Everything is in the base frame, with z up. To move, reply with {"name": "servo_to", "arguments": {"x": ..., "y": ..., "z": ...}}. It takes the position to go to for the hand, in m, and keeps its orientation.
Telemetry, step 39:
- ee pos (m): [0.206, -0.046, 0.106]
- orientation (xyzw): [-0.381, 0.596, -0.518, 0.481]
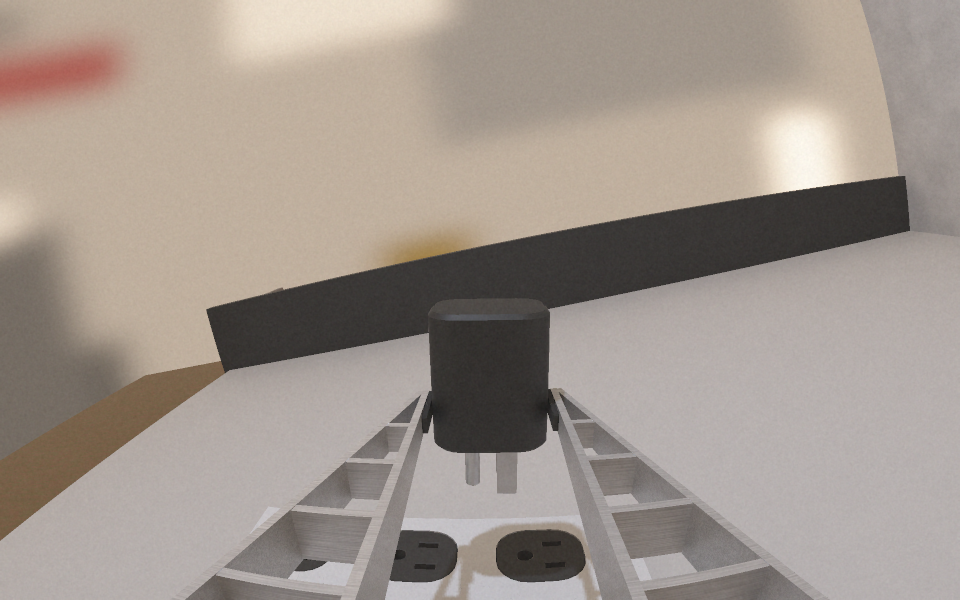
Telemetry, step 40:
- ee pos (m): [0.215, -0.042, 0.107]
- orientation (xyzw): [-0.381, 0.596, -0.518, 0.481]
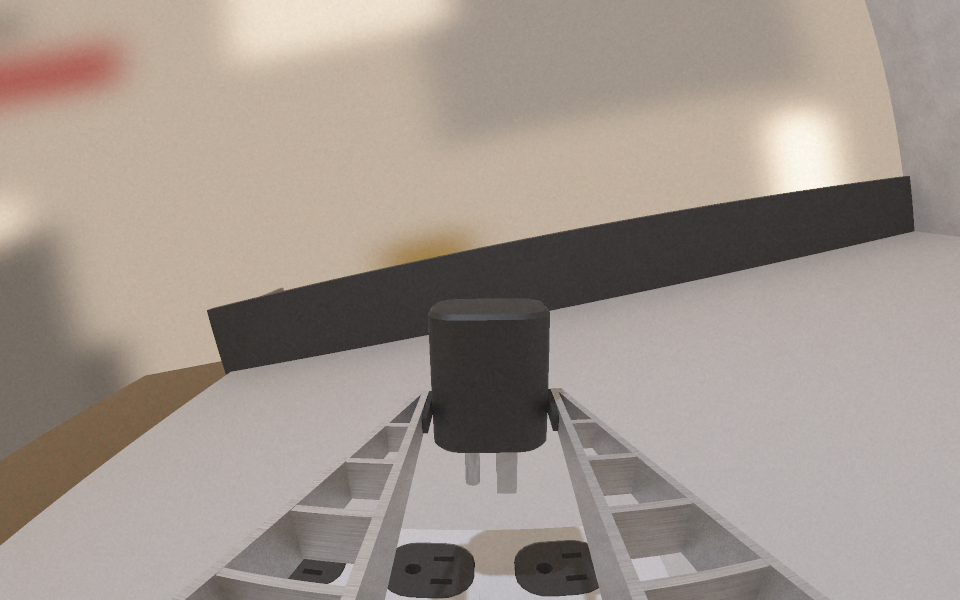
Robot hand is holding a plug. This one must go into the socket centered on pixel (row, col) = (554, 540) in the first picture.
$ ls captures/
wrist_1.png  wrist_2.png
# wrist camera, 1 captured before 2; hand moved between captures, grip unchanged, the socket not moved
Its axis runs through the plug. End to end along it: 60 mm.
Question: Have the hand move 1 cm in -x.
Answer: {"name": "servo_to", "arguments": {"x": 0.205, "y": -0.042, "z": 0.107}}
